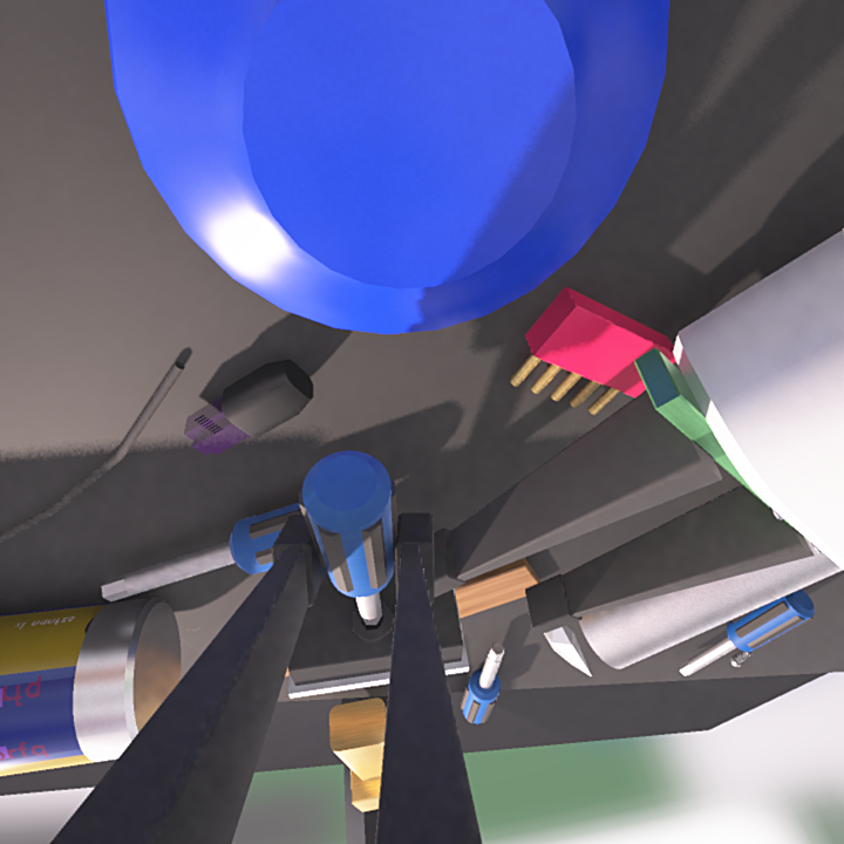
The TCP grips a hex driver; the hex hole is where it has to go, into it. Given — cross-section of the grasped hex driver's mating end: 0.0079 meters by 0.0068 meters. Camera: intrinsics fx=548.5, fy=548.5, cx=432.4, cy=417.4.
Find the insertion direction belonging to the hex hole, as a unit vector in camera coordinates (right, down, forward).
[-0.01, 0.69, 0.73]
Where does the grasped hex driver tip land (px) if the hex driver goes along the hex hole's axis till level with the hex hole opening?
(372, 617)
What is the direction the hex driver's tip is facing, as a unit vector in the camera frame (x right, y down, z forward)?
[-0.04, 0.56, 0.83]
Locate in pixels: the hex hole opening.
(372, 619)
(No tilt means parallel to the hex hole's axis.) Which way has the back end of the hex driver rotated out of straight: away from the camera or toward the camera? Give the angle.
Toward the camera, 9°
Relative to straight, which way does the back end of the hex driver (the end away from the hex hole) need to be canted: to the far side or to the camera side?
Far side
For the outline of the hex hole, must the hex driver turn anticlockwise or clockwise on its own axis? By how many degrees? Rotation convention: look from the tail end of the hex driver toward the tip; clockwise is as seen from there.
anticlockwise, 7°
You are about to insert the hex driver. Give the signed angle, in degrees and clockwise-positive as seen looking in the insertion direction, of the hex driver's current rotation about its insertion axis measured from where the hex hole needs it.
+7°
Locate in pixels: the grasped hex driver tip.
(371, 615)
